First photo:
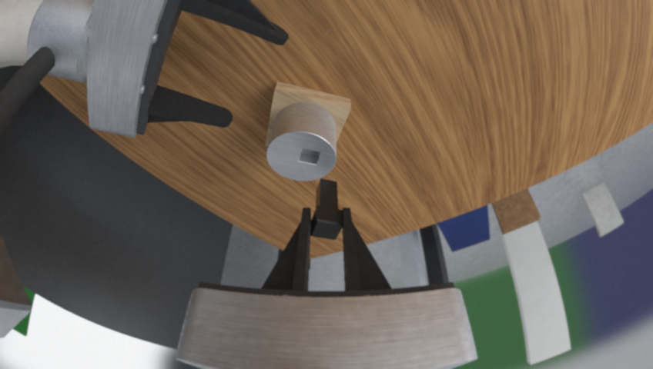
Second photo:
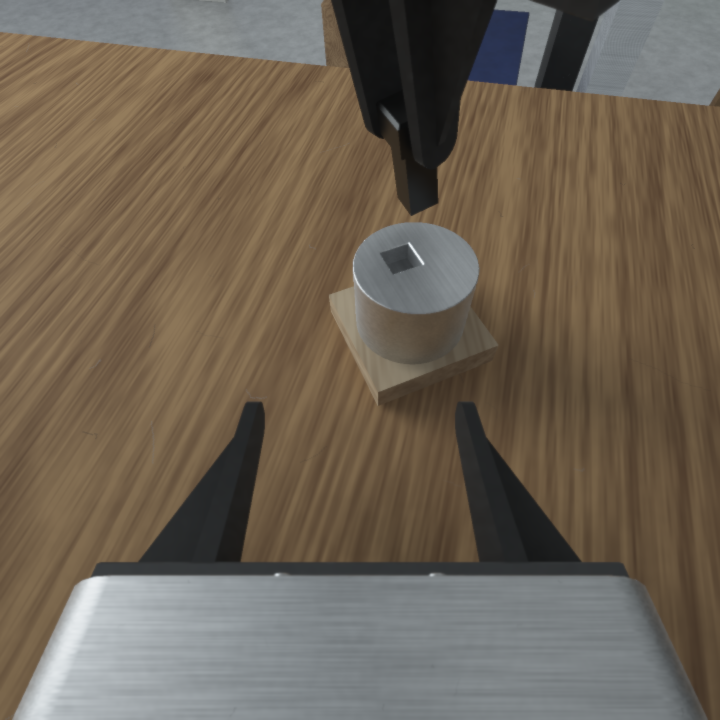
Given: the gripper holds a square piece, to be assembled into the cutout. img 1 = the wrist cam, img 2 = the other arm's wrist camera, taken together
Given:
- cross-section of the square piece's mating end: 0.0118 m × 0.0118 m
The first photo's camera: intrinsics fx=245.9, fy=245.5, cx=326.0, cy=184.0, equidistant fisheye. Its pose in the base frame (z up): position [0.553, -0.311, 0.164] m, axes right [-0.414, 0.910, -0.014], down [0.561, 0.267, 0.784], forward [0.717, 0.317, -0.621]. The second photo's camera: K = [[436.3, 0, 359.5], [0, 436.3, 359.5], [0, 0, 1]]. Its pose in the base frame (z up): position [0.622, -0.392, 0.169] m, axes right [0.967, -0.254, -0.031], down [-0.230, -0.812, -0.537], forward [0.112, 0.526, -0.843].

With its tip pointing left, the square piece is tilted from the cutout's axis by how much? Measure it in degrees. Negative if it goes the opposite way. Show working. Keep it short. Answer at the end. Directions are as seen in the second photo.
Tip at [417, 200]
10 mm back along its center line: [416, 180]
If it were straight, that would be at [419, 177]
The difference has a component of 3.6 px left
At about 2.69 px/mm, that's 3.6 / 2.69 = 1.3 mm
Its rear end leans asin(1.3 / 10) = 7° that way, so its tip points right
Answer: -7
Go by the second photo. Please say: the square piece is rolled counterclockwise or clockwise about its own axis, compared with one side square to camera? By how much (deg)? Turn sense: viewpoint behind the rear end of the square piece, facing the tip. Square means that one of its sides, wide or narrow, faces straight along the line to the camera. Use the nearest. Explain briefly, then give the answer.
Across its tip, its midline runs from [404, 206] to [431, 194]
Square to the camera, that would run from [402, 202] to [432, 198]
So it's rolled about 24° counterclockwise
Answer: counterclockwise, 24°
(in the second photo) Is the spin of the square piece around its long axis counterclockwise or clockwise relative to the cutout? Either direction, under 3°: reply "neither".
neither
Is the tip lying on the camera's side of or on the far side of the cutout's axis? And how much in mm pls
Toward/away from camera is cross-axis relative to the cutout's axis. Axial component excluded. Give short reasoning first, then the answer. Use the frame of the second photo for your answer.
The second photo: tip at [417, 200], cutout at [401, 257]
The first photo: tip at [326, 186], cutout at [309, 156]
Let g be the gap along the axis, d the offset away from the second photo's camera, and s the offset to the right in the second photo
s ≈ 4.6 mm
In the second photo it looks 22.3 mm out along the axis: 0.72 g + 0.7 d - 0.01 s = 22.3
In the first photo it looks 13.5 mm across the axis (right is positive): 0.77 d - 0.64 s = 13.5
Solving: g = 10.3 mm, d = 21.4 mm
Answer: far side, 21.4 mm
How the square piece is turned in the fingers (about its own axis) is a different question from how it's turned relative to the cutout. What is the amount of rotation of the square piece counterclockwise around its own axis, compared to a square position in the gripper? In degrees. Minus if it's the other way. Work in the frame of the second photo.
-16
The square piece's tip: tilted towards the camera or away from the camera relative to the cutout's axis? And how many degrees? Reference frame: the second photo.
away, 7°
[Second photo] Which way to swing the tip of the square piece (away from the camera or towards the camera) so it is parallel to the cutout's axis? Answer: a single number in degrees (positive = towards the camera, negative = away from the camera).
7
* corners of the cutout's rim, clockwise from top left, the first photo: [302, 148], [321, 152], [316, 164], [298, 161]
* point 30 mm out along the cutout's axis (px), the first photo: [306, 192]
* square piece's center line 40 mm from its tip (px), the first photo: [326, 231]
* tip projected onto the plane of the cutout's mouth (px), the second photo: [415, 221]
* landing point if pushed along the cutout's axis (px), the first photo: [326, 174]
